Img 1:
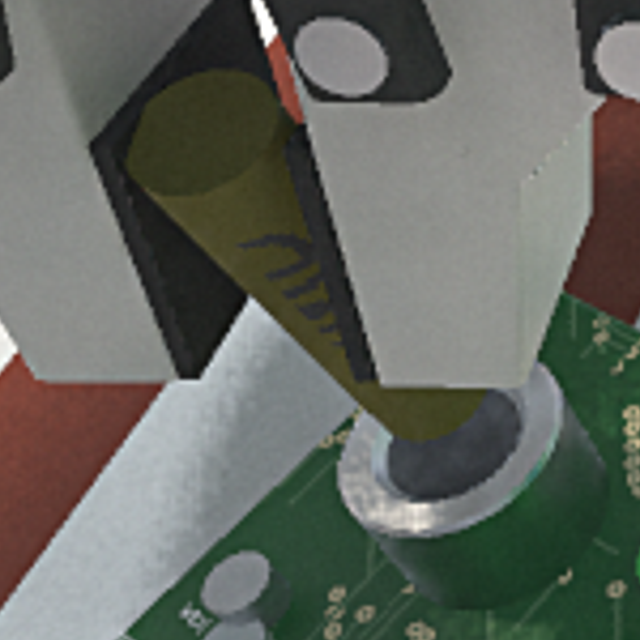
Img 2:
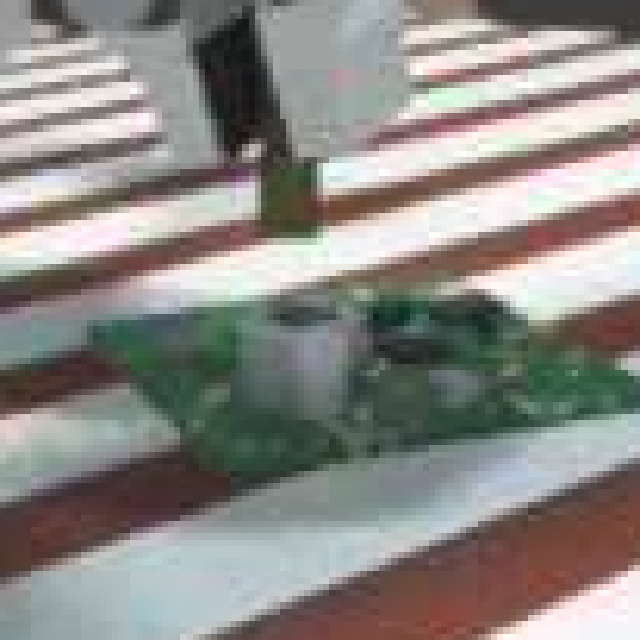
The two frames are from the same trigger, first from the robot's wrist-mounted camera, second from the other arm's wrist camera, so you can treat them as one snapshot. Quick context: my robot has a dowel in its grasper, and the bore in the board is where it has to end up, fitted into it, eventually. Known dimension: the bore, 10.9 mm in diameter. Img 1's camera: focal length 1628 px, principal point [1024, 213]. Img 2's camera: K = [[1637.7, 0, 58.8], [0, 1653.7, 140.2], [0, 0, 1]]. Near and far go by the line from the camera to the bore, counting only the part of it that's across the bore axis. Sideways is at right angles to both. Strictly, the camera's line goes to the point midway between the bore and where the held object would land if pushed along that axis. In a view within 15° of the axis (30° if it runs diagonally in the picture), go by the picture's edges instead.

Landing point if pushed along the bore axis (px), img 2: [290, 303]
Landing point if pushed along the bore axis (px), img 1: [480, 458]
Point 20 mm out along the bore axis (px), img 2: [295, 174]
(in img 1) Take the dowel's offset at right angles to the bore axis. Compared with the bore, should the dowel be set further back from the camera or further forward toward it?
Further back
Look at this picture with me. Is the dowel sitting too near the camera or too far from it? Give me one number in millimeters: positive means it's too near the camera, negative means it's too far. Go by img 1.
+4.0 mm
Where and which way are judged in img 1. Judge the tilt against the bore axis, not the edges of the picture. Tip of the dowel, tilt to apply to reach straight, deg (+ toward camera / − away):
11°
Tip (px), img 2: [288, 239]
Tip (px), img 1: [430, 386]
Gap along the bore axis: 9.5 mm
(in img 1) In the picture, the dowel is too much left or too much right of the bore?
Too much right
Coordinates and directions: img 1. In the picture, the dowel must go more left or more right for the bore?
More left
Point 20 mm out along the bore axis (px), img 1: [334, 273]
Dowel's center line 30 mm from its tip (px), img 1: [230, 163]
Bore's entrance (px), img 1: [449, 435]
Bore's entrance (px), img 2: [300, 311]
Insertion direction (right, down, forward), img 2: [0.07, 0.98, 0.20]
